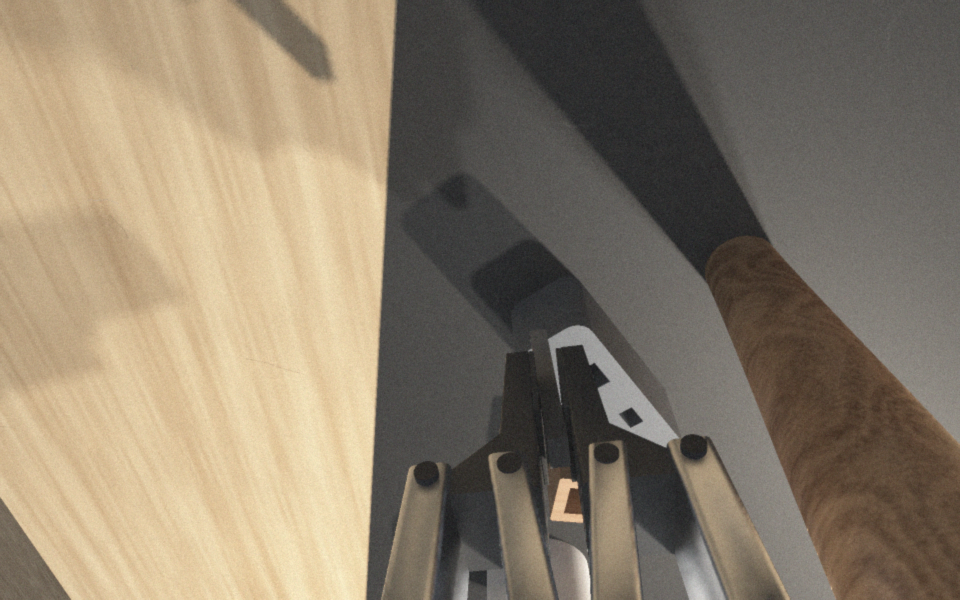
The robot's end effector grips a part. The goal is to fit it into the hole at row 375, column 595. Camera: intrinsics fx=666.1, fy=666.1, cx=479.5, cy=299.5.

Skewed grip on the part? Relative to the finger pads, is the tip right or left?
Left

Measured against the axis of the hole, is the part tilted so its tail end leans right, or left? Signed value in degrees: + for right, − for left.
2.3

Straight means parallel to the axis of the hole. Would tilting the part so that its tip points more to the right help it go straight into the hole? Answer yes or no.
yes

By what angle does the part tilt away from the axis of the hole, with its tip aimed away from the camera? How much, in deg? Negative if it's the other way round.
1.0

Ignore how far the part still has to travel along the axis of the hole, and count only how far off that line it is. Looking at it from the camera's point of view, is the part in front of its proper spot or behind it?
front

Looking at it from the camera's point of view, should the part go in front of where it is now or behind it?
behind

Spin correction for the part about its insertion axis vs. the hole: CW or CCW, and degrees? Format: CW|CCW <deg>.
CCW 28.6

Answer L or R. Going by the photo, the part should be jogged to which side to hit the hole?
R

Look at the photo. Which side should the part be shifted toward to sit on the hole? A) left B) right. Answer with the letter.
B
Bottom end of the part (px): (539, 343)
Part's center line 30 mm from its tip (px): (553, 422)
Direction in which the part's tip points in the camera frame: [-0.03, -0.52, 0.85]
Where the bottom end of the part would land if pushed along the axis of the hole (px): (535, 308)
